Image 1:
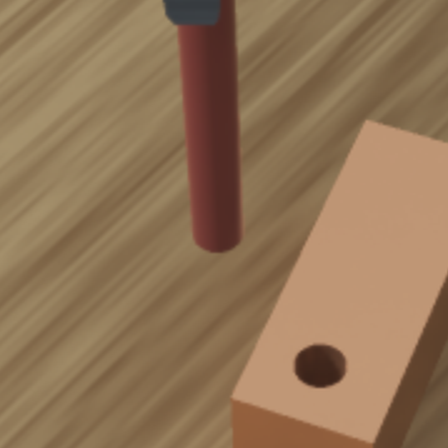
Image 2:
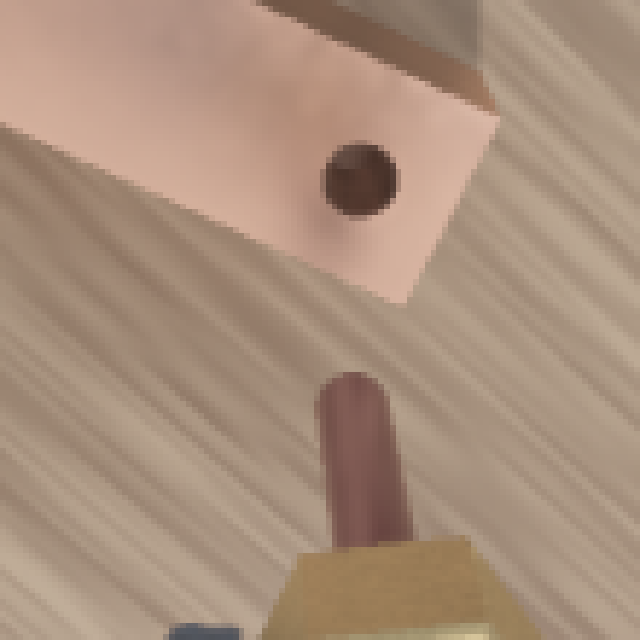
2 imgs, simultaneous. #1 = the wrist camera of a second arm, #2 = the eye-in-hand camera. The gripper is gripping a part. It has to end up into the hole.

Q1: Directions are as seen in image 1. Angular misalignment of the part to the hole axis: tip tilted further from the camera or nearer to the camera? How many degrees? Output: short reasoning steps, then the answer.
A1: If it were straight, the part would be seen about 39° from end-on
It's seen about 38° from end-on
Its back end leans 39 - 38 = 1° nearer to the camera, so its tip points further from the camera
Final answer: 1° further
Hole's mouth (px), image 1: [320, 365]
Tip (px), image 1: [218, 232]
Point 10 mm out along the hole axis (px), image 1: [321, 317]
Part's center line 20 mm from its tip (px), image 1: [211, 114]
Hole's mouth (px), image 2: [360, 180]
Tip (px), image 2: [352, 408]
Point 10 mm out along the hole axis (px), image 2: [365, 210]
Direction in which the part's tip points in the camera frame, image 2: [-0.01, -0.35, 0.94]
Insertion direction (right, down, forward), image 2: [0.00, -0.35, 0.94]
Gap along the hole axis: 25.5 mm
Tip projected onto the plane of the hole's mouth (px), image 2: [341, 311]
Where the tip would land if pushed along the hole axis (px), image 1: [224, 361]
